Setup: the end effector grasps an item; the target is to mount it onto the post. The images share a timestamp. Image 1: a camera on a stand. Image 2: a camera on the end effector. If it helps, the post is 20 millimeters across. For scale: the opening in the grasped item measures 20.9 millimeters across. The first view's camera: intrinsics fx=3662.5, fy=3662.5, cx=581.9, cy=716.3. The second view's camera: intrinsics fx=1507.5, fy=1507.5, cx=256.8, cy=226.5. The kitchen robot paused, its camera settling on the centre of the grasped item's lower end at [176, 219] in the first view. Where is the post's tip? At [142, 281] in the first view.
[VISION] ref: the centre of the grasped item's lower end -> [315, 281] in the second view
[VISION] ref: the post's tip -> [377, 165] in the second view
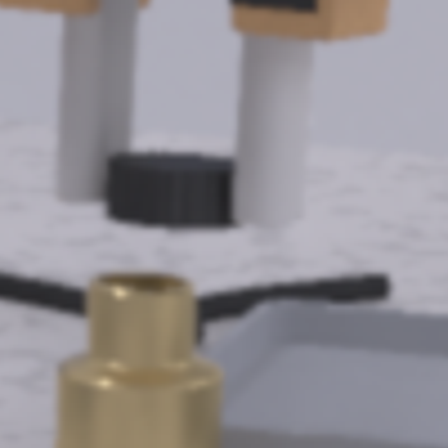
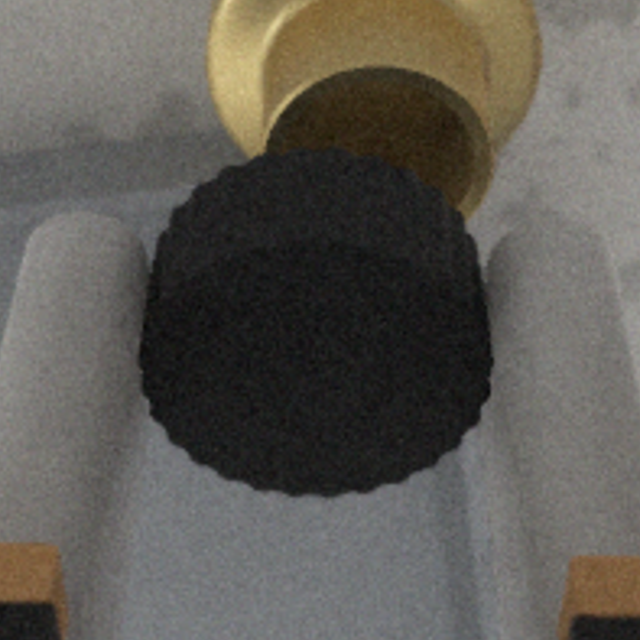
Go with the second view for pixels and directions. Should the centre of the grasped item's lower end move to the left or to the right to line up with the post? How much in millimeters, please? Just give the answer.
Right, 5 mm
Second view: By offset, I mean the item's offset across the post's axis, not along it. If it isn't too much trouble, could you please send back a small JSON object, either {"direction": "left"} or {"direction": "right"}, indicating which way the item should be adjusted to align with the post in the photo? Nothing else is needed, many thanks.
{"direction": "right"}
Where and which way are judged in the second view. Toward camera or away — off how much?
3 mm away from the camera.
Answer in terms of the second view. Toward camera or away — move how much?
3 mm toward the camera.
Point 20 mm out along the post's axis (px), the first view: [144, 175]
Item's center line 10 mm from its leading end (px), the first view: [177, 166]
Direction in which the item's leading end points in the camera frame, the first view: [-0.07, 0.96, 0.27]
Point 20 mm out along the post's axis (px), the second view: [383, 315]
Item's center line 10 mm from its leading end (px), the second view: [315, 368]
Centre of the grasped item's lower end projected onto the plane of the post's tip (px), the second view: [316, 199]
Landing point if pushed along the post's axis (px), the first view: [174, 281]
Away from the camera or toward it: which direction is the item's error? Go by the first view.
Away from the camera.
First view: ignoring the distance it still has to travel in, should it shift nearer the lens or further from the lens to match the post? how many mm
nearer the lens, 1 mm
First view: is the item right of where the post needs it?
yes
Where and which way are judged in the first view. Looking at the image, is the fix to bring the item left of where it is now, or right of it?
The fix is to bring it left.
